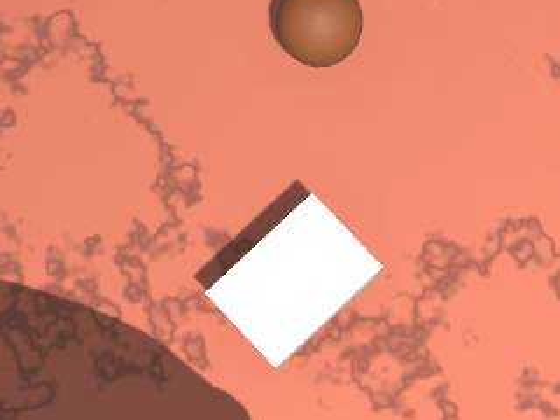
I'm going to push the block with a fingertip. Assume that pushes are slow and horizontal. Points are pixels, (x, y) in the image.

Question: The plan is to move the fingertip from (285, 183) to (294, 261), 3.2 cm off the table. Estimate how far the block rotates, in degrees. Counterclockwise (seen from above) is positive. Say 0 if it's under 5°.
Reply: -21
